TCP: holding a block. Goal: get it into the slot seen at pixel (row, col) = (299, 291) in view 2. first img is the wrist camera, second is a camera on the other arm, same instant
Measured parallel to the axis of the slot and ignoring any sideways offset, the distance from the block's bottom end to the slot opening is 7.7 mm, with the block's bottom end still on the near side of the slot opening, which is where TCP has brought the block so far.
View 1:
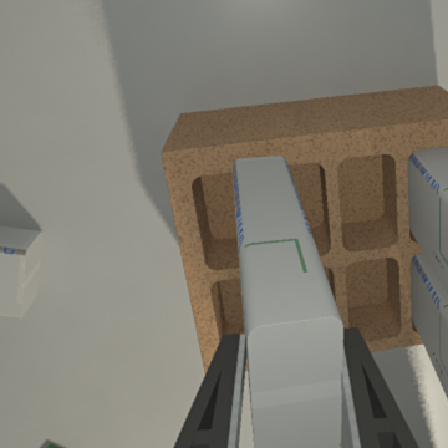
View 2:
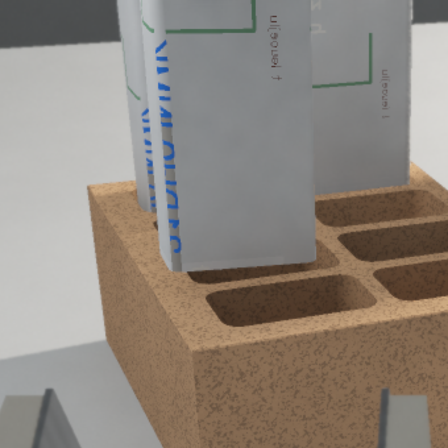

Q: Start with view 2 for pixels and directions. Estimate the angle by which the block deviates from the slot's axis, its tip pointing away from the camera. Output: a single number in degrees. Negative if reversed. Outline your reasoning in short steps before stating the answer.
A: If it were straight, the block would be seen about 68° from end-on
It's seen about 72° from end-on
Its back end leans 72 - 68 = 4° farther from the camera, so its tip points closer to the camera
Answer: -4
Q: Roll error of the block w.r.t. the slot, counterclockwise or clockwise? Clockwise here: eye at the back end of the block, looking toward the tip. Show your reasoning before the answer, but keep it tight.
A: Across its tip, its midline runs from (164,261) to (309,250)
Matched to the slot, that would run from (165,262) to (307,249)
So it's rolled about 4° clockwise
Answer: clockwise
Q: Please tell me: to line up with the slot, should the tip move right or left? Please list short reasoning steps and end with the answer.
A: Tip at (238,255), slot at (291,299)
Gap along the axis ≈ 7.7 mm
Pushed straight in, it lands at (239,283)
Its miss has a component of 51.1 px left
Scale that way ≈ 3.93 px/mm
Offset = 51.1 / 3.93 = 13.0 mm
Answer: right
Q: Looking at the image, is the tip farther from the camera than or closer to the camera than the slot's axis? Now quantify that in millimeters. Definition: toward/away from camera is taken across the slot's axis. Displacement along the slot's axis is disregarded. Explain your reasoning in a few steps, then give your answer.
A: View 2: tip at (238,255), slot at (291,299)
View 1: tip at (261,204), slot at (228,222)
Let g be the gap along the axis, d the offset away from view 2's camera, and s the offset to the right in view 2
s ≈ -13.0 mm
In view 2 it looks 11.3 mm out along the axis: 0.91 g + 0.41 d + 0.01 s = 11.3
In view 1 it looks 11.2 mm across the axis (right is positive): 1.0 d - 0.05 s = 11.2
Solving: g = 7.8 mm, d = 10.5 mm
Answer: farther, 10.5 mm
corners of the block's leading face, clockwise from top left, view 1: (231,159), (286,155), (289,246), (238,251)
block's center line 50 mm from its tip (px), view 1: (277,287)
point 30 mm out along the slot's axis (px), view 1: (223,265)
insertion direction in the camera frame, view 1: [-0.12, -0.33, 0.94]
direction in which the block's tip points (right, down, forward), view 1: [-0.19, -0.35, 0.92]
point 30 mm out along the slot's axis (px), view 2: (287,185)
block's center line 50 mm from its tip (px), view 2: (227,53)
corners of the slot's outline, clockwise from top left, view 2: (201,293), (351,272), (382,305), (226,329)
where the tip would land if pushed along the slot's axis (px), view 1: (261,195)
